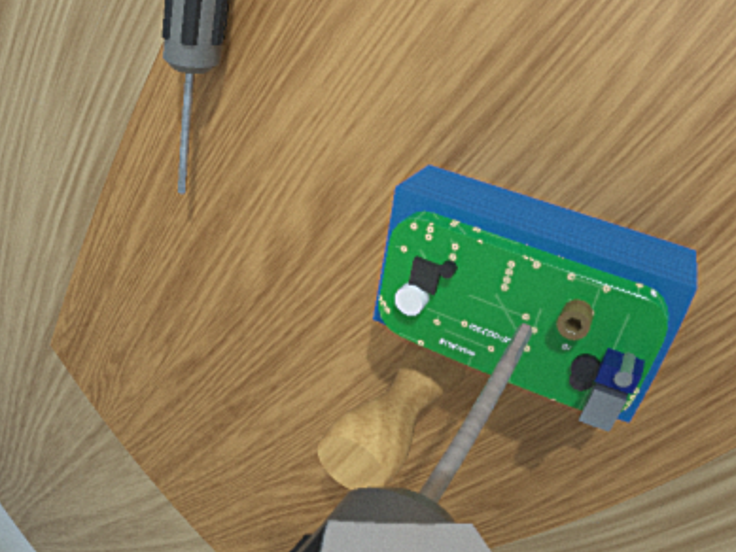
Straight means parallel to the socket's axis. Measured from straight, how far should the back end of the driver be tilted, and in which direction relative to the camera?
5°, toward the camera

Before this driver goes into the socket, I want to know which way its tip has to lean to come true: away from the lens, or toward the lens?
Away from the lens

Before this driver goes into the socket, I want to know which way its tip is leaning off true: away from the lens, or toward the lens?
Toward the lens

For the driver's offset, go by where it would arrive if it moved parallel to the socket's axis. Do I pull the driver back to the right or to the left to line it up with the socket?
right

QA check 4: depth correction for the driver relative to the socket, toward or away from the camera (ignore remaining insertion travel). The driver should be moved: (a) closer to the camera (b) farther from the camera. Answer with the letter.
b

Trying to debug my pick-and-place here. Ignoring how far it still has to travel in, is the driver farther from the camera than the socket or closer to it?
Closer

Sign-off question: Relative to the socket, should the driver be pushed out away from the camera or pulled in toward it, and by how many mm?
Out away from the camera, 2.8 mm
